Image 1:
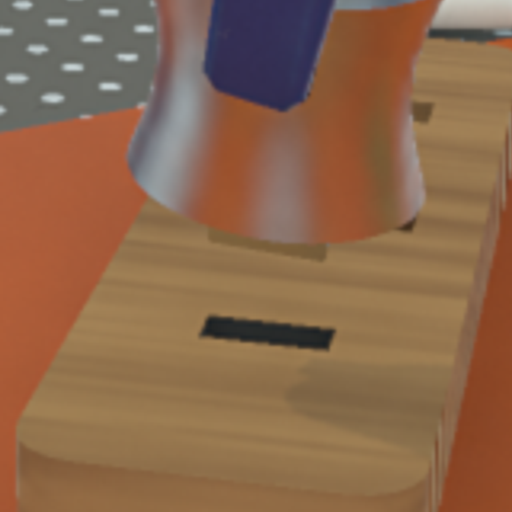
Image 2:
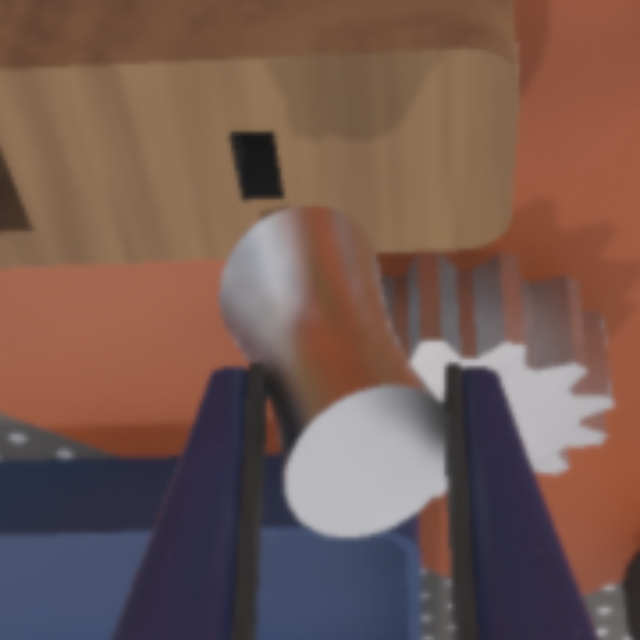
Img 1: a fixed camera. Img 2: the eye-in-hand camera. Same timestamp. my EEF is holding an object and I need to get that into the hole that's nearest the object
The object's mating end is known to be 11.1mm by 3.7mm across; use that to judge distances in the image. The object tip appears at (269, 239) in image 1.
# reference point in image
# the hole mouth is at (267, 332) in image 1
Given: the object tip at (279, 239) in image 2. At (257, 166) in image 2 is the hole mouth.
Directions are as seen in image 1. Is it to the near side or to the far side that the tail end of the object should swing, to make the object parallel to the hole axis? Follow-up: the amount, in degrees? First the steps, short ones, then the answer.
If it were straight, the object would be seen about 68° from end-on
It's seen about 49° from end-on
Its tail end leans 68 - 49 = 19° to the near side, so its tip points to the far side
Final answer: far side, 19°
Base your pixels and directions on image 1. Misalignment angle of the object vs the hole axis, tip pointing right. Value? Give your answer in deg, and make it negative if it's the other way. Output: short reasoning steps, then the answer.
Tip at (269, 239)
10 mm back along its center line: (277, 154)
If it were straight, that would be at (274, 135)
The difference has a component of 3.7 px right
At about 11.16 px/mm, that's 3.7 / 11.16 = 0.3 mm
Its tail end leans asin(0.3 / 10) = 2° that way, so its tip points left
Final answer: -2
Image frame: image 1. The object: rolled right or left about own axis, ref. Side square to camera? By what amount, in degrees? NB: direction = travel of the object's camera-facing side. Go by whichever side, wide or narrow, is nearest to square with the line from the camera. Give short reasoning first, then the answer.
Across its tip, its midline runs from (214, 229) to (325, 249)
Square to the camera, that would run from (213, 234) to (326, 245)
So it's rolled about 7° left
Final answer: left, 7°
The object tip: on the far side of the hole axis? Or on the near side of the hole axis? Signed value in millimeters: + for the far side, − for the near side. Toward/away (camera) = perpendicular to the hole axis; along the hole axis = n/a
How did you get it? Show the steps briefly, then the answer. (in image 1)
Image 1: tip at (269, 239), hole at (267, 332)
Image 2: tip at (279, 239), hole at (257, 166)
Let g be the gap along the axis, d the offset away from image 1's camera, and s the offset to the right in image 1
s ≈ -0.2 mm
In image 1 it looks 8.5 mm out along the axis: 0.91 g + 0.42 d = 8.5
In image 2 it looks 2.7 mm across the axis (right is positive): -0.96 d - 0.27 s = 2.7
Solving: g = 10.6 mm, d = -2.8 mm
Final answer: -2.8
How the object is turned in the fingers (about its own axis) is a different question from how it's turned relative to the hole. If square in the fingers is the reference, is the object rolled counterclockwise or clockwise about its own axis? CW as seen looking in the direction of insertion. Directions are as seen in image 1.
counterclockwise
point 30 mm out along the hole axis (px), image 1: (282, 23)
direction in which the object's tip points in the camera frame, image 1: [-0.07, 0.61, 0.79]
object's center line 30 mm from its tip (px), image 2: (365, 449)
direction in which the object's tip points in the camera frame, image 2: [-0.32, -0.78, 0.54]
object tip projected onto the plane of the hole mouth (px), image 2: (280, 164)
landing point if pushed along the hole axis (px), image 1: (265, 344)
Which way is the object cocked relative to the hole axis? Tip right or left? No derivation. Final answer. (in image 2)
left
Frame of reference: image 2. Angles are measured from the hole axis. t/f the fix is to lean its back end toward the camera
false
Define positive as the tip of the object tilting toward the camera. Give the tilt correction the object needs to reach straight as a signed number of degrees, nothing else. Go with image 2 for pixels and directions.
7
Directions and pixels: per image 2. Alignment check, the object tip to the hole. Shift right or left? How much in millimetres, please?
left, 2.7 mm
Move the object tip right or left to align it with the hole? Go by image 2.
left
